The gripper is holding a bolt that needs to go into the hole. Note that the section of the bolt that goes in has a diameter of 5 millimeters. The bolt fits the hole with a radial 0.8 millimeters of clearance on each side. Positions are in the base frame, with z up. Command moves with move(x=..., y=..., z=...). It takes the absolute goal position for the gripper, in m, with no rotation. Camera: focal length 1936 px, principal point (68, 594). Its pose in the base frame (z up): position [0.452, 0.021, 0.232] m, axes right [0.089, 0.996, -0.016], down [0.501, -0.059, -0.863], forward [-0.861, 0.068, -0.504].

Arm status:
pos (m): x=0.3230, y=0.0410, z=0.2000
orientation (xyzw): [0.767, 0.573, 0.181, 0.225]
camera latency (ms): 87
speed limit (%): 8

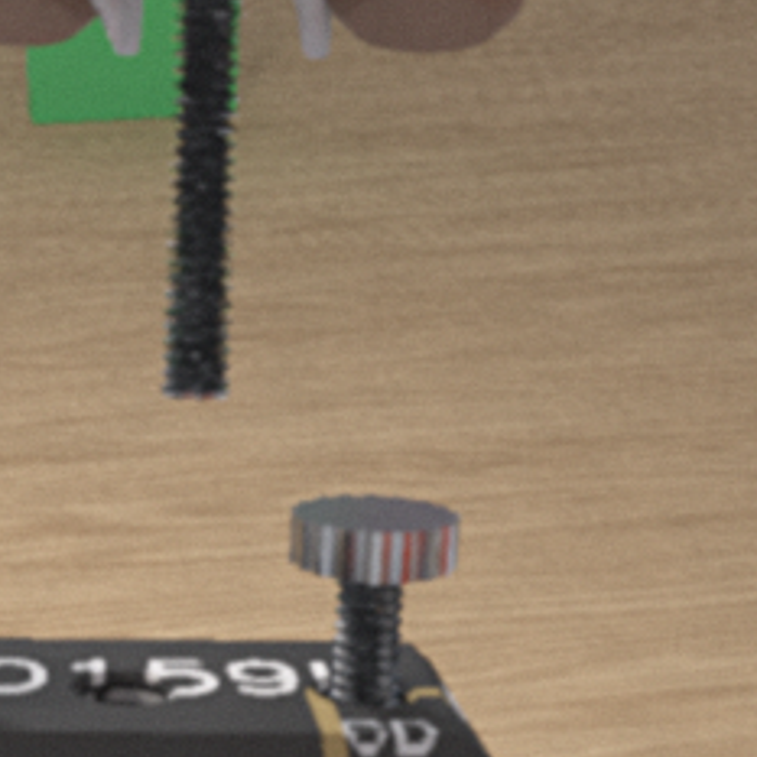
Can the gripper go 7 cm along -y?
move(x=0.3230, y=-0.0290, z=0.2000)
